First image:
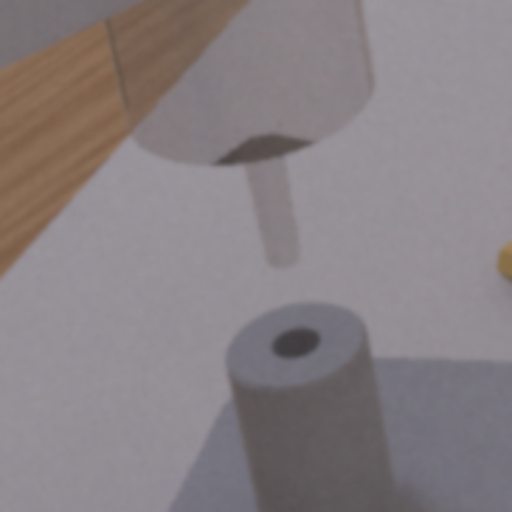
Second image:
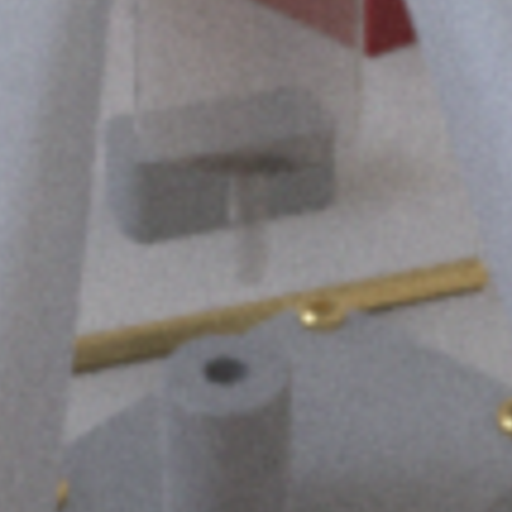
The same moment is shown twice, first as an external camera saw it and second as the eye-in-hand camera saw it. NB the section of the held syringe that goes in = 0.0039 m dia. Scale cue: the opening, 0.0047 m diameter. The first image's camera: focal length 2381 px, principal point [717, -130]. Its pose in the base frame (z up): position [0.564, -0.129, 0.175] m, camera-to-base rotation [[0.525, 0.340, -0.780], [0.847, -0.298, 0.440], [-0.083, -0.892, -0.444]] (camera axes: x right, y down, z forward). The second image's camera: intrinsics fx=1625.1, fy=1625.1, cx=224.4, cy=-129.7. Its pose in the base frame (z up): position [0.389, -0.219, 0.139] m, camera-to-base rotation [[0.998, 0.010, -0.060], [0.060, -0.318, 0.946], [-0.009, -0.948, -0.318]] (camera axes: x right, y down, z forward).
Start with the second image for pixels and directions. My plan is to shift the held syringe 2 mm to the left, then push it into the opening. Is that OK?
Yes. It's already straight, so go ahead.
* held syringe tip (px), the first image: [284, 258]
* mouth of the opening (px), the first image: [296, 343]
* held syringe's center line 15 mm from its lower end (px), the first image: [257, 122]
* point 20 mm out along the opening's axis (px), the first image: [261, 169]
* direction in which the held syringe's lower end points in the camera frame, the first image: [0.08, 0.89, 0.44]
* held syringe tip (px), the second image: [248, 277]
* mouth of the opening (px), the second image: [225, 370]
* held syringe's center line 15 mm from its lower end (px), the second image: [247, 144]
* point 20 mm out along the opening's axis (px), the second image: [223, 200]
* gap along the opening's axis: 11 mm
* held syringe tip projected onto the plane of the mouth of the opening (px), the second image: [249, 372]
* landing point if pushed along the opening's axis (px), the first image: [303, 356]
